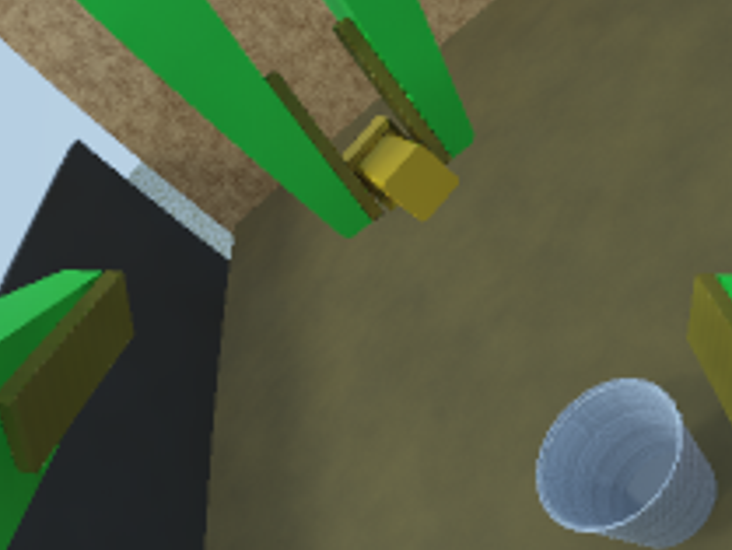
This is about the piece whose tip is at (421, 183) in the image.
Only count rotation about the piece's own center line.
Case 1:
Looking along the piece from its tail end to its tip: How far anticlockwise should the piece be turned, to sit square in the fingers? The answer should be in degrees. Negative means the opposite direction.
+11
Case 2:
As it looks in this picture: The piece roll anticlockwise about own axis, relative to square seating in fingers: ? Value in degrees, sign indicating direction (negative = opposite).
+11
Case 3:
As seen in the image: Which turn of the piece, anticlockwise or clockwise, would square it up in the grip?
clockwise
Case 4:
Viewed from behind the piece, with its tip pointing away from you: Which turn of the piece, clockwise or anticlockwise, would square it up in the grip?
anticlockwise
